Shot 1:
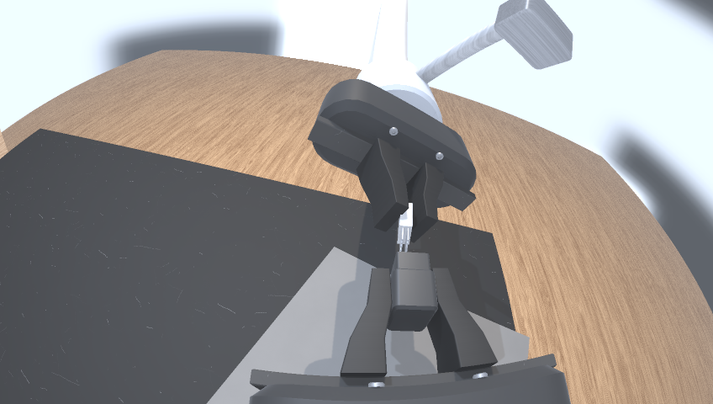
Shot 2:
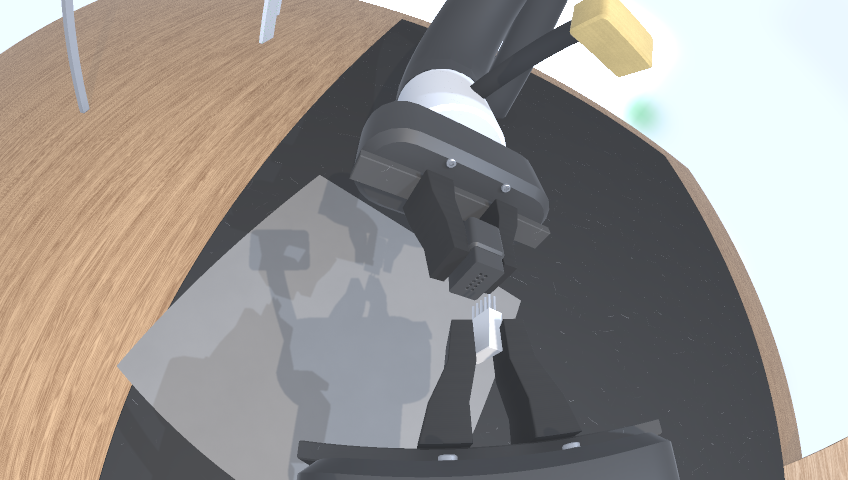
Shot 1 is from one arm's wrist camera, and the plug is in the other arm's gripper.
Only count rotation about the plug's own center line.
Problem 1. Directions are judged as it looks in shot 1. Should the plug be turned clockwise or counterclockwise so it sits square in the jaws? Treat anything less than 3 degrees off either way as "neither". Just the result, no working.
Clockwise
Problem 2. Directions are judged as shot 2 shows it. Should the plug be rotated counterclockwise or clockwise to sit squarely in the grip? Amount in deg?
Counterclockwise, 29 degrees
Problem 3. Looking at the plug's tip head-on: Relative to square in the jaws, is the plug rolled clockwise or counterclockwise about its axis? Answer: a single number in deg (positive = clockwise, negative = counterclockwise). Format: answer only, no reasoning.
-29
